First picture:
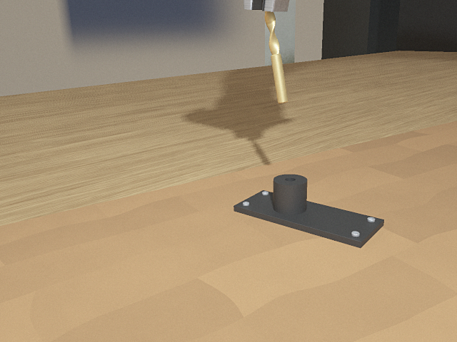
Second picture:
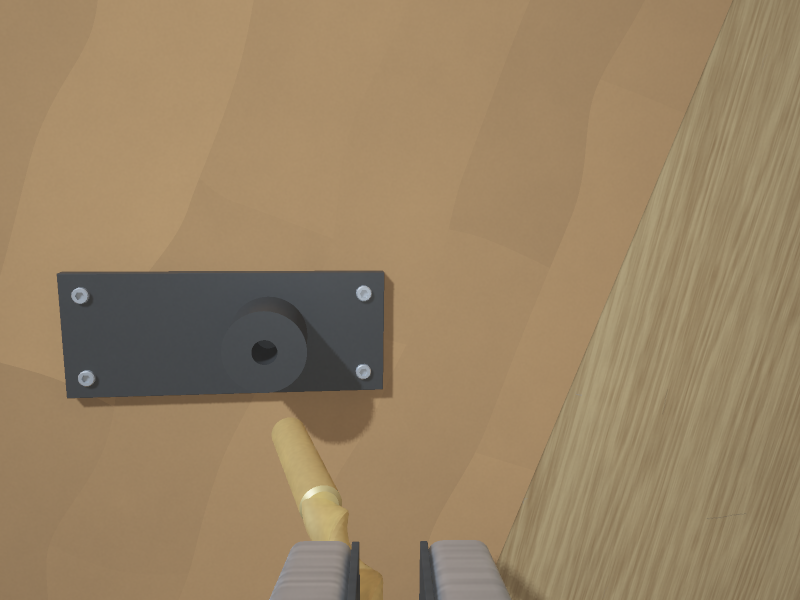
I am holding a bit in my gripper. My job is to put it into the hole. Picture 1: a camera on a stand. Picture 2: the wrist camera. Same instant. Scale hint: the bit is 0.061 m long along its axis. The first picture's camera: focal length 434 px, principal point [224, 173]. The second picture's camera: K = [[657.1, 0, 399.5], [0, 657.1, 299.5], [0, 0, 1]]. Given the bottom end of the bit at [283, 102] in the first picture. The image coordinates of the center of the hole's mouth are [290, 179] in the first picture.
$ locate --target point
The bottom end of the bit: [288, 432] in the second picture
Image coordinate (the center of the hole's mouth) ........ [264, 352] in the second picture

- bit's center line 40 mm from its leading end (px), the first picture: [272, 31]
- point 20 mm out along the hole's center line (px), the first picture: [290, 147]
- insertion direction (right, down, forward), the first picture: [0.03, 0.95, 0.32]
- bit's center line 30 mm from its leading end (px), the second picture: [326, 517]
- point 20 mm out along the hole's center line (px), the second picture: [258, 378]
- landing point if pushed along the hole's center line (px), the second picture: [293, 360]
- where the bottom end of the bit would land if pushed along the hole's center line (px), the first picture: [282, 176]
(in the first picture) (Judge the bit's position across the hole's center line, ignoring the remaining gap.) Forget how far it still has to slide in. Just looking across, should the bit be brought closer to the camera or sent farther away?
closer
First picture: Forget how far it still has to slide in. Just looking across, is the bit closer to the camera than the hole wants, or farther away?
farther away
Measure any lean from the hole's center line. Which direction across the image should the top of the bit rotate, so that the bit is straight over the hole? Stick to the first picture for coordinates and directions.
Right
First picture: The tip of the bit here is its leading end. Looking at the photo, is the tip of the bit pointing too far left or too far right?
It's pointing too far right.
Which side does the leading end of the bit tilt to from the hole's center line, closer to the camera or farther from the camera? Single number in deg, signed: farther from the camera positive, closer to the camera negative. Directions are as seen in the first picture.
-5.7
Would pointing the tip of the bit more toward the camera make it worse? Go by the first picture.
Yes
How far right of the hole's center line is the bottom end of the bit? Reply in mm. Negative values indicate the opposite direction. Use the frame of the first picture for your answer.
-4.8
